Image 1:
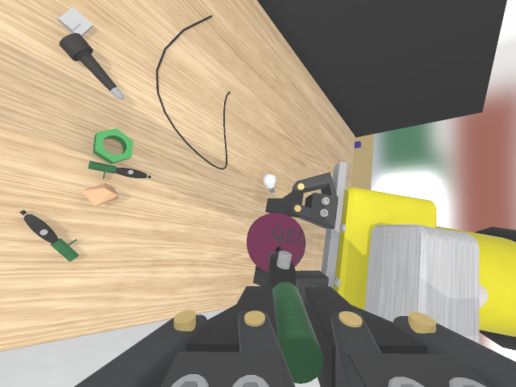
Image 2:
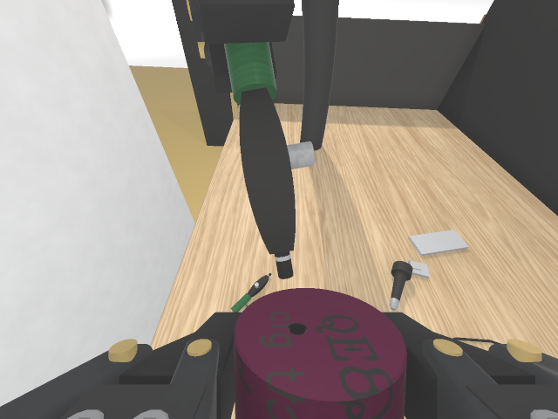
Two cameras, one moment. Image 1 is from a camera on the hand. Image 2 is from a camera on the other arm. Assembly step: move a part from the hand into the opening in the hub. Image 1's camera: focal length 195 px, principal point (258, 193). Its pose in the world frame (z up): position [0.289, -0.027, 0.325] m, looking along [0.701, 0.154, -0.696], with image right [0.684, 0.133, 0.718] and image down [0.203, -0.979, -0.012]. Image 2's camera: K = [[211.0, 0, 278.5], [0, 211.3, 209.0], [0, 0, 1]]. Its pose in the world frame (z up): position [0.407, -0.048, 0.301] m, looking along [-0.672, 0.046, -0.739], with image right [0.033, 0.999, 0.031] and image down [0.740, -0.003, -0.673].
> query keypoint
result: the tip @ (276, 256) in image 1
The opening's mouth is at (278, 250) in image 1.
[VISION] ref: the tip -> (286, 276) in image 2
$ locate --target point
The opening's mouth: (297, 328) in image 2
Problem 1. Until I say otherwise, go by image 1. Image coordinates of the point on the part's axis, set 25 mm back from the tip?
(280, 274)
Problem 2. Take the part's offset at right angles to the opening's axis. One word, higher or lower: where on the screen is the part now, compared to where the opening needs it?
lower
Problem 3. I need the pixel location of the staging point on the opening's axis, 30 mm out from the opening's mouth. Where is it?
(288, 258)
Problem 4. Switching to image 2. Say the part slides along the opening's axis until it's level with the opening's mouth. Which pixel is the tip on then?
(285, 320)
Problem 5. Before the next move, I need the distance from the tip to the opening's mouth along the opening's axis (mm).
11.3
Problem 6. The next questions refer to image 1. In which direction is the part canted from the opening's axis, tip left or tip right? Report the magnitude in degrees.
4 degrees right
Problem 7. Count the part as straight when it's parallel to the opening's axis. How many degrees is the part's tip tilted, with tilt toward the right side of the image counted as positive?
4°
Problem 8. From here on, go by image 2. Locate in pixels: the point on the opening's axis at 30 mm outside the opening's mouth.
(298, 200)
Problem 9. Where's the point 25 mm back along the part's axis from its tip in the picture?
(268, 175)
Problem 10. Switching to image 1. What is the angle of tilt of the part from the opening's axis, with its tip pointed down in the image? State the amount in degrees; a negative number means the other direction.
-9
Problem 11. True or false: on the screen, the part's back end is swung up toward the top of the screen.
False
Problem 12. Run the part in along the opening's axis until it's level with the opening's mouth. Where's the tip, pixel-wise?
(273, 253)
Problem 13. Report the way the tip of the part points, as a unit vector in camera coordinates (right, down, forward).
[0.02, -0.01, 1.00]
